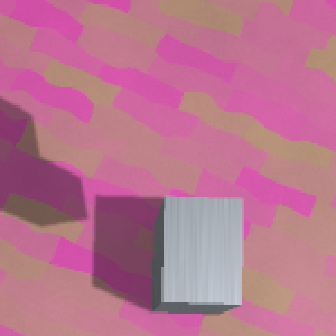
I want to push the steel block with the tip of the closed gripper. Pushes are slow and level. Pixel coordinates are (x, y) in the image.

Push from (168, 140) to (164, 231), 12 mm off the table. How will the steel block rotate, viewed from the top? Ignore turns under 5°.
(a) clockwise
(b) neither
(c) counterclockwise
c
